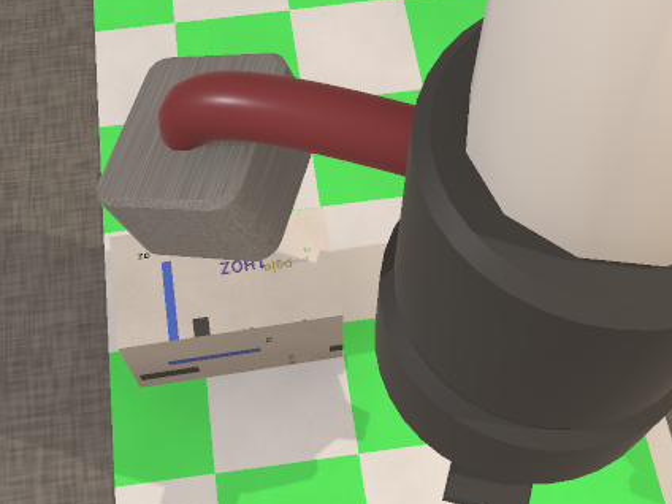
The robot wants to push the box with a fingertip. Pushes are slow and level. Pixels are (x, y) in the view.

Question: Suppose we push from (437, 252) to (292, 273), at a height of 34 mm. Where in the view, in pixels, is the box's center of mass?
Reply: (229, 298)

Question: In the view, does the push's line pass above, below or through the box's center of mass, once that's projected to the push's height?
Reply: Through it

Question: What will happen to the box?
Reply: It slides along with almost no turn.
